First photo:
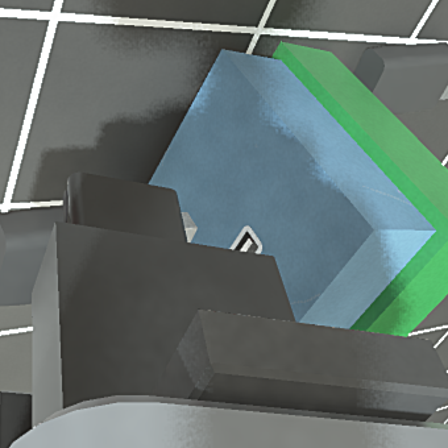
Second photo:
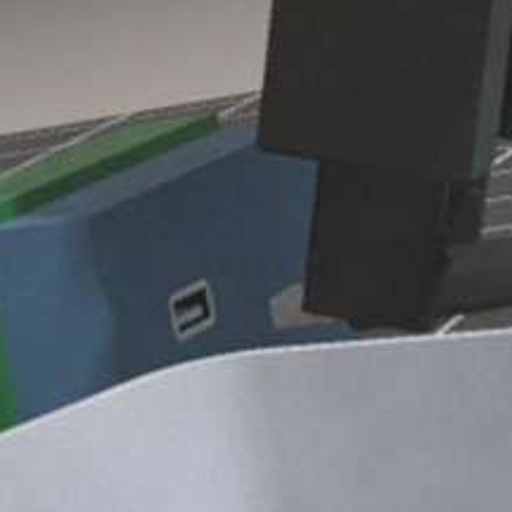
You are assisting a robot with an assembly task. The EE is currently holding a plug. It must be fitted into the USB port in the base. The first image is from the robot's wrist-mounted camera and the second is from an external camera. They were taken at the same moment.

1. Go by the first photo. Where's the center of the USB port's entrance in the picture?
(238, 259)
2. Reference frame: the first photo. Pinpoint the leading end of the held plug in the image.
(181, 242)
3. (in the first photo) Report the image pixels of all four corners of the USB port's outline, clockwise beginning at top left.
(247, 230), (259, 247), (229, 288), (219, 271)
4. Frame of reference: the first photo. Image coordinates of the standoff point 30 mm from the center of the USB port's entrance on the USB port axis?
(114, 262)
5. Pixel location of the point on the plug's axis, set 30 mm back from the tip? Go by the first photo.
(34, 257)
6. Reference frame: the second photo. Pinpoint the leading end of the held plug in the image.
(282, 308)
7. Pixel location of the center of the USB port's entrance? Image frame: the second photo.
(192, 309)
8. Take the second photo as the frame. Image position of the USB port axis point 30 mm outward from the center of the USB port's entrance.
(375, 284)
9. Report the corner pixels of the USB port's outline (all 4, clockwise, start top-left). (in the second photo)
(172, 302), (205, 285), (211, 316), (178, 334)
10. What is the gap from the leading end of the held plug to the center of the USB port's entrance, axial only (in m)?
0.0165 m
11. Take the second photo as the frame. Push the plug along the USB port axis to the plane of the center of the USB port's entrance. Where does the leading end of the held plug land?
(181, 321)
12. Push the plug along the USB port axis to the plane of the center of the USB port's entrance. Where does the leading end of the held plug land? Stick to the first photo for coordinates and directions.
(246, 241)
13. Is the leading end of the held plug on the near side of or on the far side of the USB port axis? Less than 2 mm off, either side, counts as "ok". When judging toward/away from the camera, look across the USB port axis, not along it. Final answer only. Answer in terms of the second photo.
near side
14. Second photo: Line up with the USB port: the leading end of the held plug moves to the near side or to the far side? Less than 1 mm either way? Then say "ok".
far side
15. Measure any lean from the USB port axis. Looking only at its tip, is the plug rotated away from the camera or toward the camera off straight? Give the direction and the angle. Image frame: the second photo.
Toward the camera, 6.2°
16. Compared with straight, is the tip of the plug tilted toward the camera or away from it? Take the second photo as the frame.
The tip is tilted 6.2° toward the camera.
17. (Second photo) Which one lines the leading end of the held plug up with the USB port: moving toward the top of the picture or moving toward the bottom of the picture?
up
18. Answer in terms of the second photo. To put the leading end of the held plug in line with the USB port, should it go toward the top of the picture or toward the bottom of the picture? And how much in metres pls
up, 0.0016 m
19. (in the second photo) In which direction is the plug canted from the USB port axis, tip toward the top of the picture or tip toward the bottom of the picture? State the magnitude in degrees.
down, 1.2°
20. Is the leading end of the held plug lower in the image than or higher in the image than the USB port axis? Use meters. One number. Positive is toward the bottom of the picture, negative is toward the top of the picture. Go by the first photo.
-0.0037
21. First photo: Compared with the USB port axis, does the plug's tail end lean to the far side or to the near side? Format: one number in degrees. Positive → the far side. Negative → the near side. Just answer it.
4.5
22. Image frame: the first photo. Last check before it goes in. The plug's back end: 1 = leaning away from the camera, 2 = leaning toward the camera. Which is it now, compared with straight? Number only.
1
